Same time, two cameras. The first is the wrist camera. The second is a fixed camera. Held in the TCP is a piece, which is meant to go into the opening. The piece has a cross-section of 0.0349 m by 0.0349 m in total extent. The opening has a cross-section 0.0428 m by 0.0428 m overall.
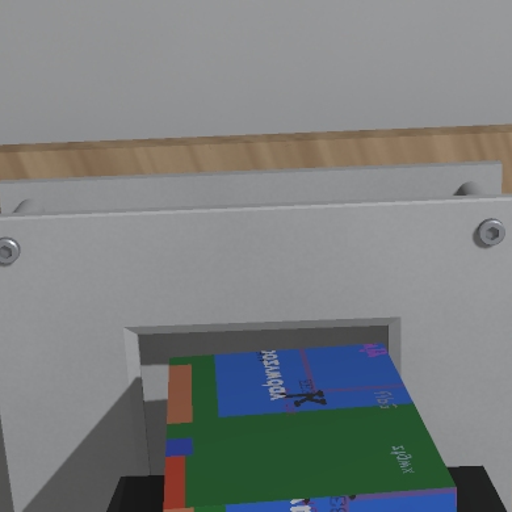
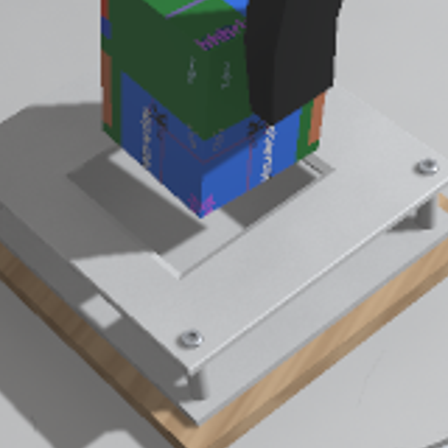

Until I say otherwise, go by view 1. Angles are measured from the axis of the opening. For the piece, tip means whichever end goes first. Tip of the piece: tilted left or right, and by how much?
Left by 5°
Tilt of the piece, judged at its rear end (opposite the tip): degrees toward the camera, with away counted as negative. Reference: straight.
6°
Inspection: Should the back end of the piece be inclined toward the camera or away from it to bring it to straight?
The back end should be inclined 6° away from the camera.
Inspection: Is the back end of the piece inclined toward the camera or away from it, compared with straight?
The back end is inclined 6° toward the camera.
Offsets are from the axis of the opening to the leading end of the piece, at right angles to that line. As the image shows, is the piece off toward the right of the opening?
Yes
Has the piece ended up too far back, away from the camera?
No
